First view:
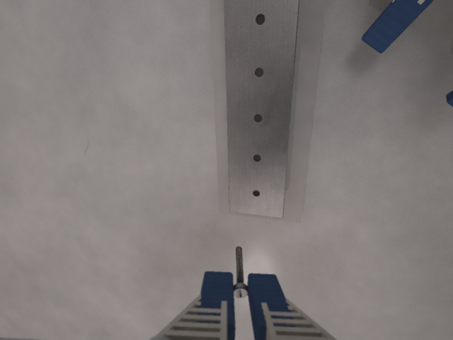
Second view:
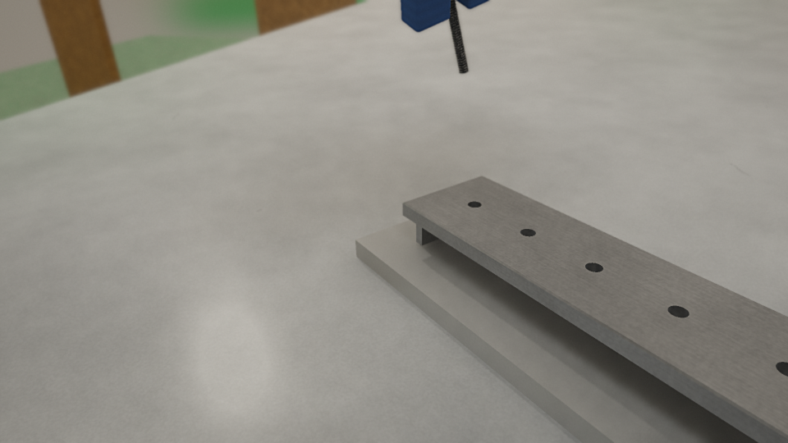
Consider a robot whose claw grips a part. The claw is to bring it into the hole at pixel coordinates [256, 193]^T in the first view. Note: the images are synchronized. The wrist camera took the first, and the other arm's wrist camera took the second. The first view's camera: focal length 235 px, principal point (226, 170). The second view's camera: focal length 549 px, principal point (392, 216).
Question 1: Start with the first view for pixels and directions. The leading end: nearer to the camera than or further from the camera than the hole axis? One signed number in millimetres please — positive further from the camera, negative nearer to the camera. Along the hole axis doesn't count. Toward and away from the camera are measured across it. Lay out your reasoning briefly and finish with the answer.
The first view: leading end at (238, 248), hole at (256, 193)
The second view: leading end at (464, 72), hole at (474, 204)
Let g be the gap along the axis, d the offset away from the first view's camera, and s the offset to the right in the first view
s ≈ 0.0 mm
In the first view it looks 26.0 mm out along the axis: 0.48 g + 0.88 d = 26.0
In the second view it looks 37.1 mm out along the axis: 0.89 g + 0.4 d - 0.21 s = 37.1
Solving: g = 37.6 mm, d = 9.0 mm
So: 9.0
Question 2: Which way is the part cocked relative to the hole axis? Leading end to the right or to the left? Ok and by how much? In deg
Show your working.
Leading end at (238, 248)
20 mm back along its center line: (240, 287)
If it were straight, that would be at (227, 284)
The difference has a component of 13.1 px to the right
At about 2.73 px/mm, that's 13.1 / 2.73 = 4.8 mm
Its tail end leans asin(4.8 / 20) = 14° that way, so its leading end points to the left
So: left, 14 deg
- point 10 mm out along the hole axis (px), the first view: (253, 201)
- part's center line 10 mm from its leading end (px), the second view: (457, 37)
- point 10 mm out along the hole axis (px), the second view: (475, 173)
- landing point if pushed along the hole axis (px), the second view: (461, 192)
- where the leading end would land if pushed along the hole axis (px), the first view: (252, 206)
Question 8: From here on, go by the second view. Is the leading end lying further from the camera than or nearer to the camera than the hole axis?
further
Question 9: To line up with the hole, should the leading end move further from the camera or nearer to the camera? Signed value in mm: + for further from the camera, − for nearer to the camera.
-8.0
